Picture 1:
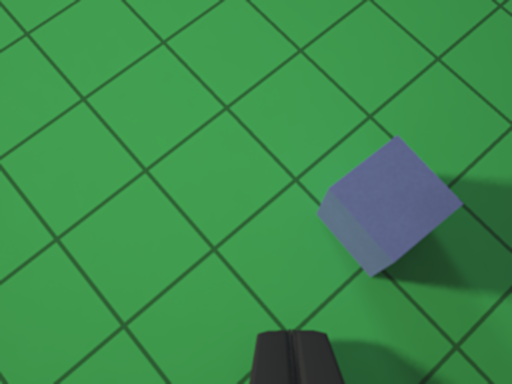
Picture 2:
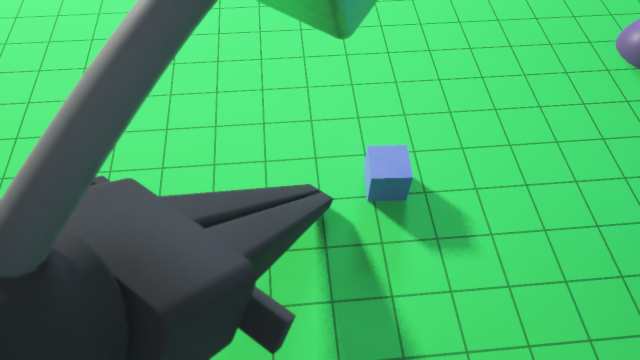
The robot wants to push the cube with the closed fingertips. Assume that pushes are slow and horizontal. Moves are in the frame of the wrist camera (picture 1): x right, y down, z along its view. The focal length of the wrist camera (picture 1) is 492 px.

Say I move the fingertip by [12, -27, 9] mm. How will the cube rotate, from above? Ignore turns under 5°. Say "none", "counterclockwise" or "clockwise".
clockwise

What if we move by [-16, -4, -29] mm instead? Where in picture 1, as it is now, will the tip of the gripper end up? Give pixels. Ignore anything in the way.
[208, 363]

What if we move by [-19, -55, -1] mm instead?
[208, 99]

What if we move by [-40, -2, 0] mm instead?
[121, 329]
